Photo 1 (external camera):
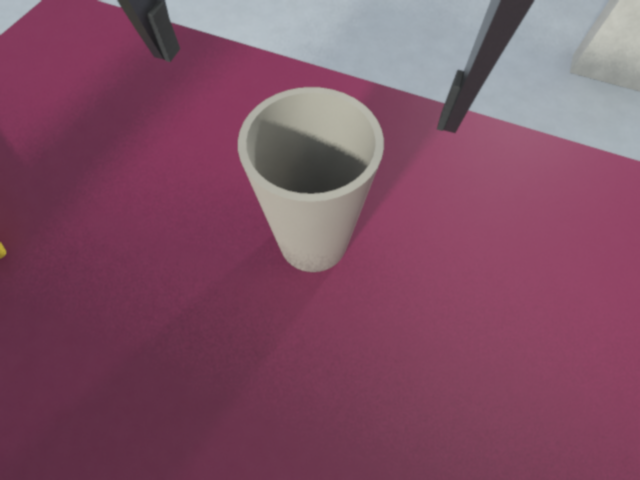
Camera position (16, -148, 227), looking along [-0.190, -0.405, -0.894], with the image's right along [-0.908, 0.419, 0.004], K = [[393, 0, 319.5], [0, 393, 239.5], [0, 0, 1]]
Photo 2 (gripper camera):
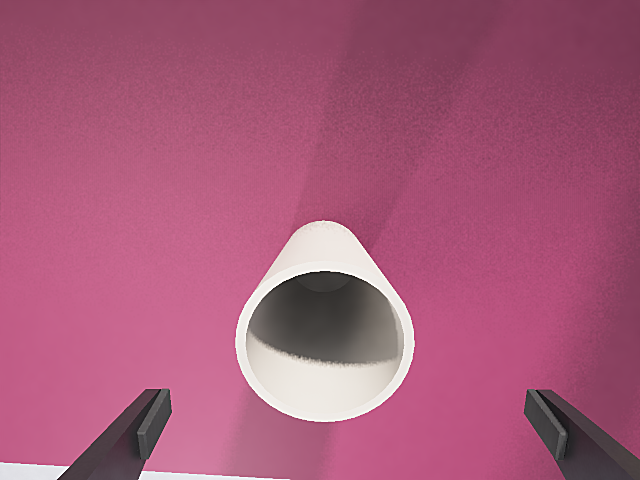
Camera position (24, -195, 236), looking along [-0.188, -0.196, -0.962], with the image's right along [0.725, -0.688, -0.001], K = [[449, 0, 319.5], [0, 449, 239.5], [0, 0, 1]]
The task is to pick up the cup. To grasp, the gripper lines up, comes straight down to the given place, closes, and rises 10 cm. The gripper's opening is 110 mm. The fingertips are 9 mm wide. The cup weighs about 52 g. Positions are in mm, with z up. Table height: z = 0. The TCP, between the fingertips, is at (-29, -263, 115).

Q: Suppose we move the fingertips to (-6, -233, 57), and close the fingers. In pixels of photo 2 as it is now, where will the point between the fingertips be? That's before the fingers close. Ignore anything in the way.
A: (330, 236)

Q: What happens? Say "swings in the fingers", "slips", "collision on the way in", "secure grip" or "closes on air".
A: slips

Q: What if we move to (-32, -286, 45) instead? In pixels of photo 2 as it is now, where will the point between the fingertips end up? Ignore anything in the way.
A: (366, 343)

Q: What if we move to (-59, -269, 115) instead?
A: (291, 466)

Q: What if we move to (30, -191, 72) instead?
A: (325, 93)

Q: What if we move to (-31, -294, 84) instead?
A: (391, 404)

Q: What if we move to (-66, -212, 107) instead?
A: (152, 353)

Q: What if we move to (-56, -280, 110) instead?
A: (322, 471)

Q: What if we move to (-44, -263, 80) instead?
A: (314, 369)
